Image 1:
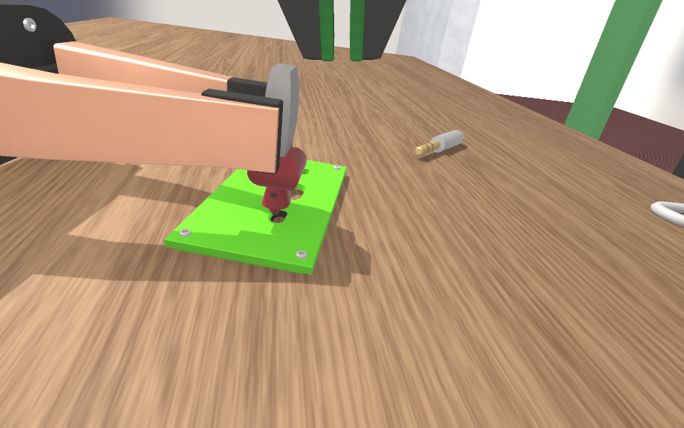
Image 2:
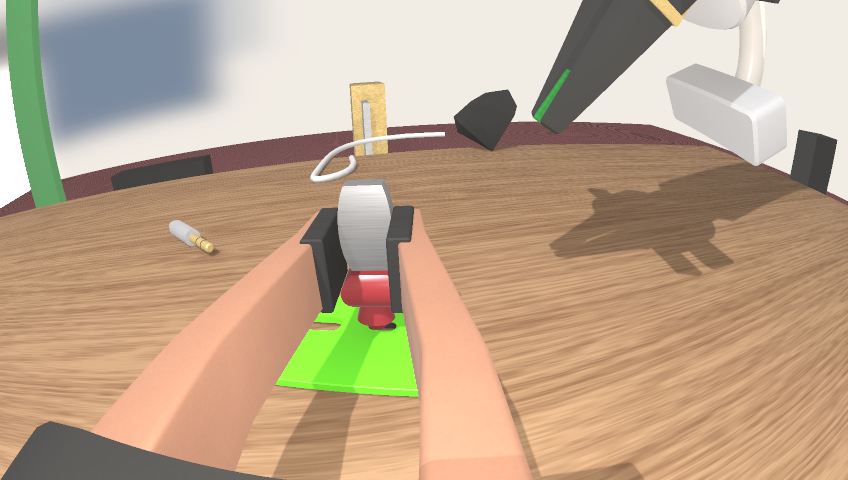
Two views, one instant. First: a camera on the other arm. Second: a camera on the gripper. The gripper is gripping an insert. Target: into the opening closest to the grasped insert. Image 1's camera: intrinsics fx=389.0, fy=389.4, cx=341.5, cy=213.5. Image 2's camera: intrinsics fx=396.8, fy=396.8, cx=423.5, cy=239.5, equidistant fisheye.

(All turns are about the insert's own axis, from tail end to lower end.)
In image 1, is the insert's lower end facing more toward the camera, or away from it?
Away
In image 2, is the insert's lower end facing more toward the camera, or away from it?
Away
